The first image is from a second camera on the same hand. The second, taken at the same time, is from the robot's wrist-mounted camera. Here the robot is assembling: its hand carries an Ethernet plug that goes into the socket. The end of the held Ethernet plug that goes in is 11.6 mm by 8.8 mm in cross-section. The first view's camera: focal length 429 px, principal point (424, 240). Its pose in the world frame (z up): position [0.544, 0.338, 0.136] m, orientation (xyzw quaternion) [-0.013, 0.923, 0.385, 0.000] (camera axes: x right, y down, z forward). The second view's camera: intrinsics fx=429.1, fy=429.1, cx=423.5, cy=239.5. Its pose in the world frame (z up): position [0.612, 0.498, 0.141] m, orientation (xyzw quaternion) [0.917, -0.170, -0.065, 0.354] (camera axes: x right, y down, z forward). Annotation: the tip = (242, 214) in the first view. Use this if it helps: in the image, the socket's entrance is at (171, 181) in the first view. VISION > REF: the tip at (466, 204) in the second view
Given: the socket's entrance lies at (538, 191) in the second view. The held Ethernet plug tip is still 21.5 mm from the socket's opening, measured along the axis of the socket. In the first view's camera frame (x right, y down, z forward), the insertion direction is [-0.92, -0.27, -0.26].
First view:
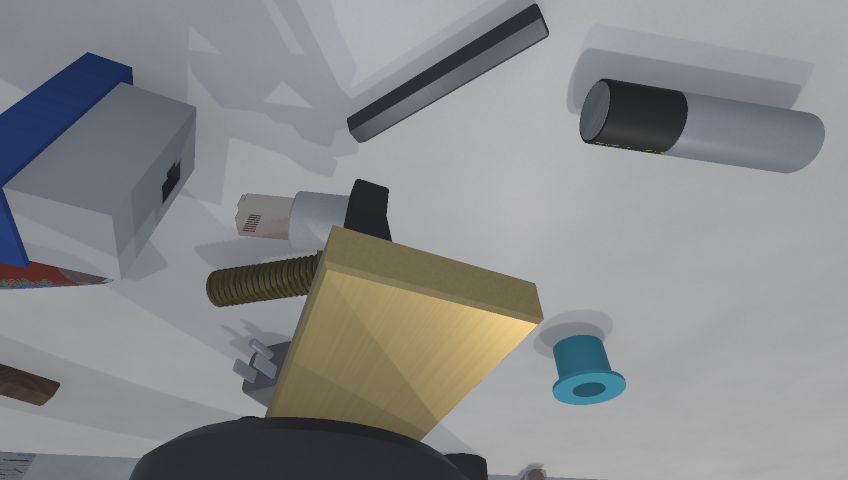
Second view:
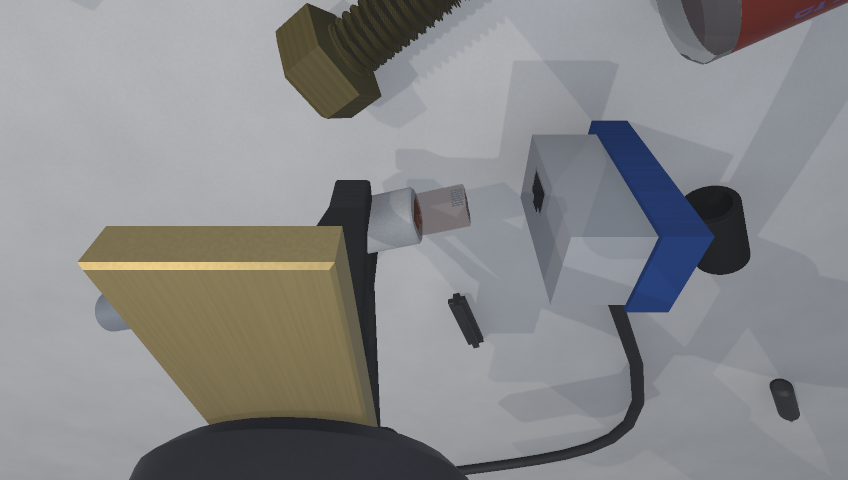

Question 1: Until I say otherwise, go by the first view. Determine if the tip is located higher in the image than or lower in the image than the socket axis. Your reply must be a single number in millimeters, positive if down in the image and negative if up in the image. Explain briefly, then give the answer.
Tip at (242, 214), socket at (171, 181)
Gap along the axis ≈ 21.5 mm
Pushed straight in, it lands at (163, 191)
Its miss has a component of 11.6 px down in the image
Scale that way ≈ 3.5 px/mm
Offset = 11.6 / 3.5 = 3.3 mm
Final answer: 3.3
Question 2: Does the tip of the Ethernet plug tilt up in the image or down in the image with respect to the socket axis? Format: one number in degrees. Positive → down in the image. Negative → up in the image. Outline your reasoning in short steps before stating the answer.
Tip at (242, 214)
20 mm back along its center line: (311, 220)
If it were straight, that would be at (310, 232)
The difference has a component of 12.2 px up in the image
At about 3.31 px/mm, that's 12.2 / 3.31 = 3.7 mm
Its tail end leans asin(3.7 / 20) = 11° that way, so its tip points down in the image
Final answer: 11
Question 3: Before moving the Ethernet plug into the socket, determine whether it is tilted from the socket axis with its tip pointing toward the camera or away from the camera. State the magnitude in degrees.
11° away
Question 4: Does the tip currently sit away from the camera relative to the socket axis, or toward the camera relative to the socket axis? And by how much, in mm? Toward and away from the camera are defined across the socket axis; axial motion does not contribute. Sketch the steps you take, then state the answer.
The first view: tip at (242, 214), socket at (171, 181)
The second view: tip at (466, 204), socket at (538, 191)
Let g be the gap along the axis, d the offset away from the first view's camera, and s the offset downward in the first view
s ≈ 3.3 mm
In the first view it looks 19.5 mm out along the axis: 0.96 g + 0.27 d = 19.5
In the second view it looks 3.6 mm across the axis (down is positive): -0.99 d - 0.15 s = 3.6
Solving: g = 21.5 mm, d = -4.1 mm
Final answer: 4.1 mm toward
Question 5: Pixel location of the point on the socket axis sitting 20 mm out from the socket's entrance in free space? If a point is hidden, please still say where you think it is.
(242, 202)
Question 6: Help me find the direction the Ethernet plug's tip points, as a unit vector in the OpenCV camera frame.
[-0.99, -0.09, -0.09]
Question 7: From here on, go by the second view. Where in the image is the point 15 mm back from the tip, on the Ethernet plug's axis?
(416, 214)
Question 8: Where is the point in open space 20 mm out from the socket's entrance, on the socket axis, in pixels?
(470, 191)
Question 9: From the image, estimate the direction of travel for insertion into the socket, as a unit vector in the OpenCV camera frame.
[1.00, 0.00, 0.00]
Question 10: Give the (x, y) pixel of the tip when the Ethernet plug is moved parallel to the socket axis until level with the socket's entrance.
(541, 204)
